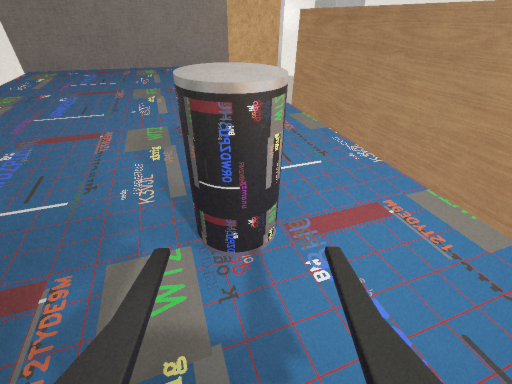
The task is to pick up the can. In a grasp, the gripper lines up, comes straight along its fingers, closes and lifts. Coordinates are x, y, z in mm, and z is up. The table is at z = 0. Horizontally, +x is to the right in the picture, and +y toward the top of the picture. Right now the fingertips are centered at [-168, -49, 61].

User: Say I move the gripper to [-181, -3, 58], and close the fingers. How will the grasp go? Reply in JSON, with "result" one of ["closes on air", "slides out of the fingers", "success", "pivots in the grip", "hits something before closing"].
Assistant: {"result": "closes on air"}
